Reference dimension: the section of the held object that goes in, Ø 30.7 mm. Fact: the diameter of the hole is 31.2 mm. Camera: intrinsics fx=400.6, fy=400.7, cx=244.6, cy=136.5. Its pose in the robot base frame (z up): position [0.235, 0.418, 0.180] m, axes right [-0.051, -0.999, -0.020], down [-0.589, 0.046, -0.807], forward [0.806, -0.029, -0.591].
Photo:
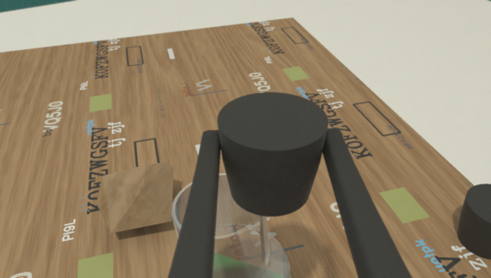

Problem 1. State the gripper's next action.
Swing the held object's tail end 4° left, pivoting on its leading end. Shift the held object 18.4 mm left and 6.4 mm away from the camera. Then slide it straight in.
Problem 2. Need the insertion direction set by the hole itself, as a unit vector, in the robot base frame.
[-0.03, -0.06, -1.00]
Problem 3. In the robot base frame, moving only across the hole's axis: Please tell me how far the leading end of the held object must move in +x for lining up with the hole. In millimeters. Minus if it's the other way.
5.7
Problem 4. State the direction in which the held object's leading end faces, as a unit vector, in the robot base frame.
[-0.03, 0.01, -1.00]
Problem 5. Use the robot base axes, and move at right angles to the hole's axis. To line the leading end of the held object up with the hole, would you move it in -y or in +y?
+y
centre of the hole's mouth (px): (218, 203)
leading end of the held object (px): (269, 187)
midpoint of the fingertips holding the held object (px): (270, 137)
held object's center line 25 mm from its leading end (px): (272, 124)
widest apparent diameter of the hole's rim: 87 px
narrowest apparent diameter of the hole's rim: 60 px
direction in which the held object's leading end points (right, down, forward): [0.01, 0.83, 0.56]
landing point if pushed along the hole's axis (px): (271, 209)
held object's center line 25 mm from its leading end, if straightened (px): (265, 125)
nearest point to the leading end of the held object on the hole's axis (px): (214, 181)
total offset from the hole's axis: 19.5 mm
